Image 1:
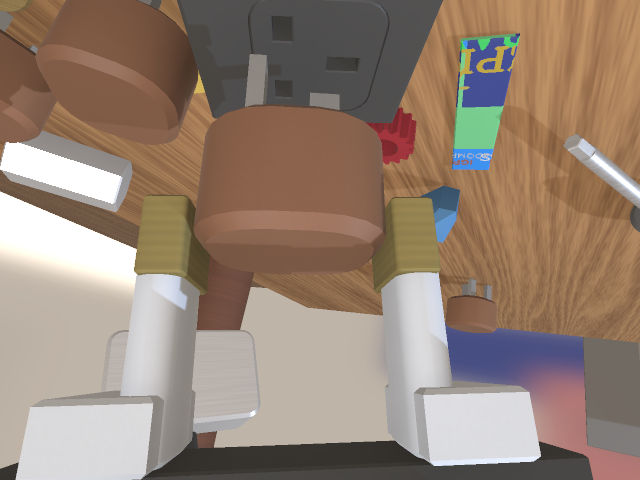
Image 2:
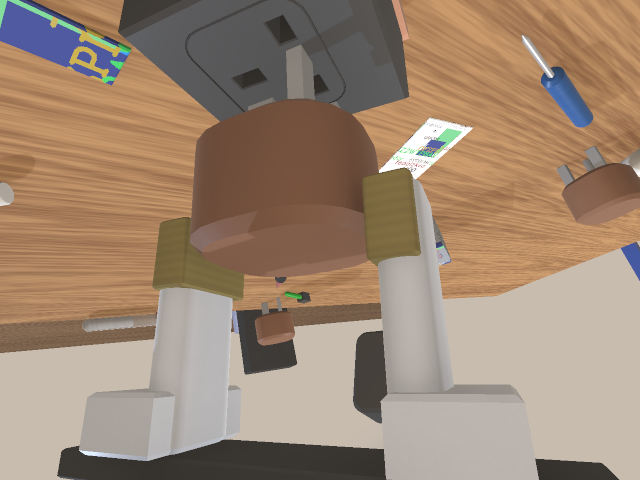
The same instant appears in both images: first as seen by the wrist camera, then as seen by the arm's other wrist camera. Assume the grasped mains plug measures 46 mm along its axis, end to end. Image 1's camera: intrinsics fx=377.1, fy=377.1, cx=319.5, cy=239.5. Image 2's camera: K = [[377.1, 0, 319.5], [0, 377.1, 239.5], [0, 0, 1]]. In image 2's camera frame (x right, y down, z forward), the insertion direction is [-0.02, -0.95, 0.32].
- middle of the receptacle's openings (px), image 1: (316, 64)
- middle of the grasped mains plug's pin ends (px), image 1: (297, 95)
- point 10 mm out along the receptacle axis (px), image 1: (316, 92)
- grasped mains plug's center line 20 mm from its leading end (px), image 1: (294, 158)
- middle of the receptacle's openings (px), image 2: (271, 71)
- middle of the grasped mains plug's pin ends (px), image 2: (287, 96)
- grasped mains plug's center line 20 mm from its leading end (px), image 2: (289, 158)
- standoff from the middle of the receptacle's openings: 10.8 mm
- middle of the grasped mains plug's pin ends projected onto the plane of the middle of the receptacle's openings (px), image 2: (287, 64)
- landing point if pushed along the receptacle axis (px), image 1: (297, 64)

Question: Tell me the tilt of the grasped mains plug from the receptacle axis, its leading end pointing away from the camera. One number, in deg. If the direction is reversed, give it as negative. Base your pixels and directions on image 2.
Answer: 1

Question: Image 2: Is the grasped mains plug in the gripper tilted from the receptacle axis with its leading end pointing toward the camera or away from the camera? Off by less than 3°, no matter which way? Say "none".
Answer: none

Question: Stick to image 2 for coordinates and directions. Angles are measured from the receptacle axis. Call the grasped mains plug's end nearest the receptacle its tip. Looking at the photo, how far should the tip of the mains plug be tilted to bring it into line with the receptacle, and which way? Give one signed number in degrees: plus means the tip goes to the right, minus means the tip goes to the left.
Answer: 2°

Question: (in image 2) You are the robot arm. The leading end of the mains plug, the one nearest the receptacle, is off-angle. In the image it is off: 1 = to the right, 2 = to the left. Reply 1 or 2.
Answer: 2

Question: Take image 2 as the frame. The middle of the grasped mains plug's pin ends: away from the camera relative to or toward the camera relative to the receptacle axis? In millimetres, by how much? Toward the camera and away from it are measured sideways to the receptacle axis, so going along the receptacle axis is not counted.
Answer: 3.0 mm toward

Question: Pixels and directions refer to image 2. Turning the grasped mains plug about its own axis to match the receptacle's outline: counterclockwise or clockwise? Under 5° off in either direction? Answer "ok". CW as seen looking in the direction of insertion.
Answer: ok
